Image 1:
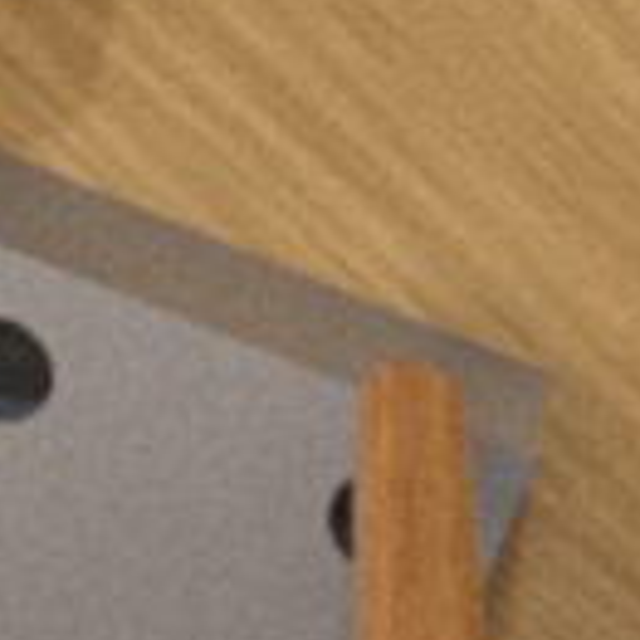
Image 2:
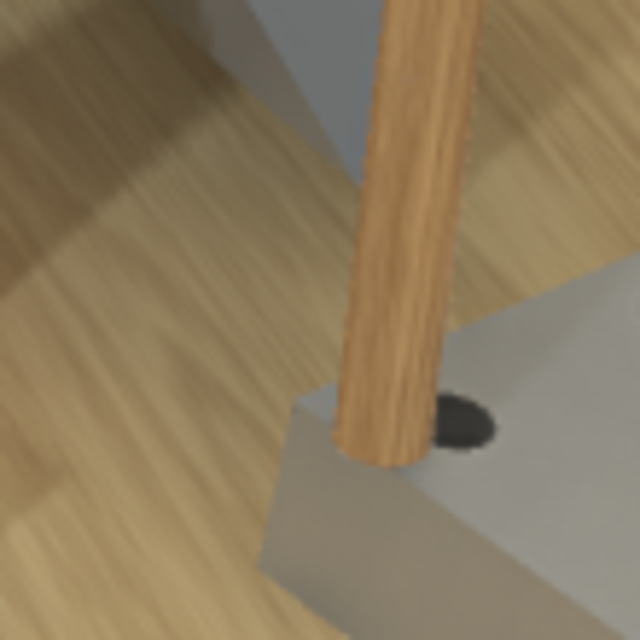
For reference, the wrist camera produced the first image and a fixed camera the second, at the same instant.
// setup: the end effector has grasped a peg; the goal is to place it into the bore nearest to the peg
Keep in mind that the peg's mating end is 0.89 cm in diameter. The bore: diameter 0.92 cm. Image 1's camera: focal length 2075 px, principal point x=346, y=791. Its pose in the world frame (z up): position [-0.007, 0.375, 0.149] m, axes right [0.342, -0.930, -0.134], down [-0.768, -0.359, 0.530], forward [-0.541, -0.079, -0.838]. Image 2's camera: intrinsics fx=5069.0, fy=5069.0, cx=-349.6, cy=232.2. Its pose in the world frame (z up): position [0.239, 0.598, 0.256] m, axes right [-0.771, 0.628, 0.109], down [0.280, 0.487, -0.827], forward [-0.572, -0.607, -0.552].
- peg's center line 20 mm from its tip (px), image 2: x=405, y=248
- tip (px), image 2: x=380, y=447
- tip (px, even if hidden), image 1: x=408, y=409
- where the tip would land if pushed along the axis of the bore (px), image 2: x=376, y=466
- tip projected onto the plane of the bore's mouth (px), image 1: x=411, y=399
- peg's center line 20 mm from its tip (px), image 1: x=415, y=541

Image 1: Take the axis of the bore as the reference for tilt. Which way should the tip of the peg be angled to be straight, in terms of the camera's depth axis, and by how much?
Away from the camera, 4°
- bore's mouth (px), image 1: x=381, y=522
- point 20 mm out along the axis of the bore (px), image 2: x=490, y=242

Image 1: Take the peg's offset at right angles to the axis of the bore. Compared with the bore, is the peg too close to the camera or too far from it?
Too close
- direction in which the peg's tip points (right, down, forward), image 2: [-0.05, 0.91, 0.41]
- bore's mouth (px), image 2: x=447, y=420
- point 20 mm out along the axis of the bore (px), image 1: x=349, y=632
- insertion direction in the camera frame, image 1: [0.13, -0.53, 0.84]

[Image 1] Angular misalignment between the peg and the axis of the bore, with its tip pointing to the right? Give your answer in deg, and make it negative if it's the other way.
-9

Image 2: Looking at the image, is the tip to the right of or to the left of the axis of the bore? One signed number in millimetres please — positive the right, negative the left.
-5

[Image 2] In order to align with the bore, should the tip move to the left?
no
